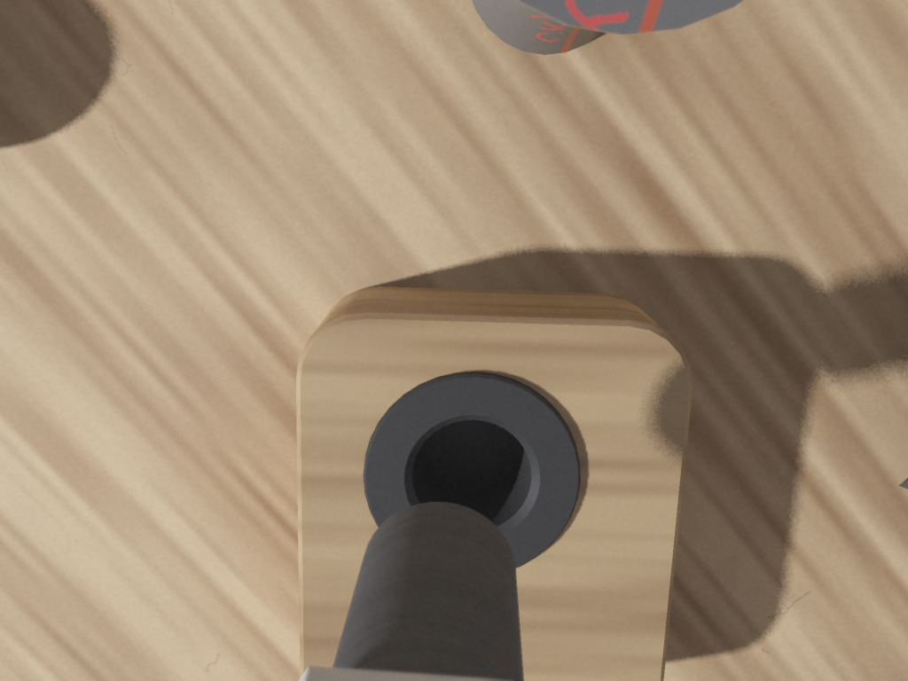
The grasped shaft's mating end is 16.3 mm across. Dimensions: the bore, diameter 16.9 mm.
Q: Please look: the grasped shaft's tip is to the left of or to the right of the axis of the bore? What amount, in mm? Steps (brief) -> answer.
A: Tip at [439, 563], bore at [472, 479]
Gap along the axis ≈ 27.0 mm
Pushed straight in, it lands at [443, 469]
Its miss has a component of 28.9 px to the left
Scale that way ≈ 7.16 px/mm
Offset = 28.9 / 7.16 = 4.0 mm
Answer: 4.0 mm left
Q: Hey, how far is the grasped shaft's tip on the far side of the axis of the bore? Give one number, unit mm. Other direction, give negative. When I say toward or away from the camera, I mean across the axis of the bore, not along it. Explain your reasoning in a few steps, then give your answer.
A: Tip at [439, 563], bore at [472, 479]
Gap along the axis ≈ 27.0 mm
Pushed straight in, it lands at [443, 469]
Its miss has a component of 10.8 px nearer to the camera
Scale that way ≈ 6.71 px/mm
Offset = 10.8 / 6.71 = 1.6 mm
Answer: -1.6
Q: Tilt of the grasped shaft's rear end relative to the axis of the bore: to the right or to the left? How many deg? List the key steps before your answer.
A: Tip at [439, 563]
10 mm back along its center line: [434, 615]
If it were straight, that would be at [438, 613]
The difference has a component of 3.6 px to the left
At about 10.34 px/mm, that's 3.6 / 10.34 = 0.3 mm
Its rear end leans asin(0.3 / 10) = 2° that way, so its tip points to the right
Answer: 2° left
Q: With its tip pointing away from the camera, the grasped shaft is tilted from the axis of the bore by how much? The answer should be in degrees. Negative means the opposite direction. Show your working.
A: Tip at [439, 563]
10 mm back along its center line: [434, 615]
If it were straight, that would be at [438, 613]
The difference has a component of 1.5 px further from the camera
At about 9.29 px/mm, that's 1.5 / 9.29 = 0.2 mm
Its rear end leans asin(0.2 / 10) = 1° that way, so its tip points nearer to the camera
Answer: -1
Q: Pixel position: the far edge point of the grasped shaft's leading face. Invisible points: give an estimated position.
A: [440, 614]
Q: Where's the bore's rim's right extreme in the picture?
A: [532, 479]
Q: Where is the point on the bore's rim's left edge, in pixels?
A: [412, 480]
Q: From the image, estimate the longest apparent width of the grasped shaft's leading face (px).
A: 114
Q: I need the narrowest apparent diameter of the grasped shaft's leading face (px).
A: 102
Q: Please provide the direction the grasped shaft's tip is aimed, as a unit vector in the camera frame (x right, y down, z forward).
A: [0.03, -0.24, 0.97]
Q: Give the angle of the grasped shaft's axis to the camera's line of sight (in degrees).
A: 29
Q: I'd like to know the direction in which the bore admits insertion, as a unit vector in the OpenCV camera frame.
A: [0.00, -0.23, 0.97]
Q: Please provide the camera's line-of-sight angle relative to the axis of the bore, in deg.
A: 23
